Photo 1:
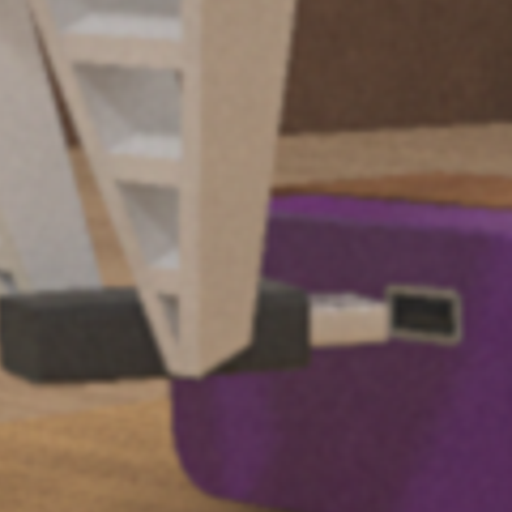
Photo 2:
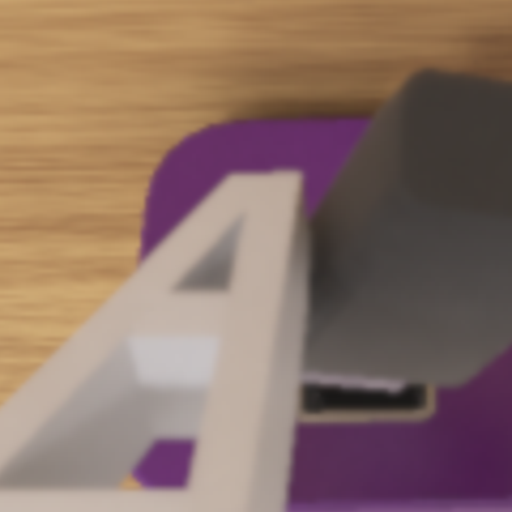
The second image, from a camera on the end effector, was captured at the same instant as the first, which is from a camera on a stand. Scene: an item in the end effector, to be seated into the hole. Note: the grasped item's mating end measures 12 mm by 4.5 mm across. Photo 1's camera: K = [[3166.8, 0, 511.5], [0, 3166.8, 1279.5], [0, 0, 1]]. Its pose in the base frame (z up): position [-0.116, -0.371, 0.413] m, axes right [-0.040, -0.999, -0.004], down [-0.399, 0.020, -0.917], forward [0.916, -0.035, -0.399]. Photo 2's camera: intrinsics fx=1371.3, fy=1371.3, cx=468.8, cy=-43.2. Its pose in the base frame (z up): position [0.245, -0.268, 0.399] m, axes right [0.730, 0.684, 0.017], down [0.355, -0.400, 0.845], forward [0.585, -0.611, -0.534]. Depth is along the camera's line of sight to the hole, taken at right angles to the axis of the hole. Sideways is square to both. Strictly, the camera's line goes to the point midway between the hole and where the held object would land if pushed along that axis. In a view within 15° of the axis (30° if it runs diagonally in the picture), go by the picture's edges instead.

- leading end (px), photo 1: (369, 317)
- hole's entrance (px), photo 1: (422, 314)
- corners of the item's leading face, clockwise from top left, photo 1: (351, 294), (388, 305), (388, 340), (351, 329)
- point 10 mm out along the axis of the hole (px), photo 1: (370, 321)
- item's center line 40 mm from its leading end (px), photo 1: (86, 335)
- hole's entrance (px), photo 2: (363, 386)
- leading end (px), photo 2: (338, 361)
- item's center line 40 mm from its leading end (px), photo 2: (480, 202)
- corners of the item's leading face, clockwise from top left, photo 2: (277, 330), (401, 343), (399, 391), (273, 379)
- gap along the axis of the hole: 11 mm
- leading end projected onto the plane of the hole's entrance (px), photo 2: (350, 393)
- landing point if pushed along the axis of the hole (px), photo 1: (429, 309)
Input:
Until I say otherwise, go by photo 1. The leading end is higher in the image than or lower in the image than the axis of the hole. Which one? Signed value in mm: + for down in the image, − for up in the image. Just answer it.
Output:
0
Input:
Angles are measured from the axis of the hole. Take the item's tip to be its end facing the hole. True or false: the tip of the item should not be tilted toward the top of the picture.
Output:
False
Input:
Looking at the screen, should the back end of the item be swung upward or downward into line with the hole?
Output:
downward
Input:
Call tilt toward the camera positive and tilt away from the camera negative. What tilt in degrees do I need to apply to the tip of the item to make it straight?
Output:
-19.7°
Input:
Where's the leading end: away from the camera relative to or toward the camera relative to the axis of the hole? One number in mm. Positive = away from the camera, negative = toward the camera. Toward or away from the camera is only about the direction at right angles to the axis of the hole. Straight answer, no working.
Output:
-1
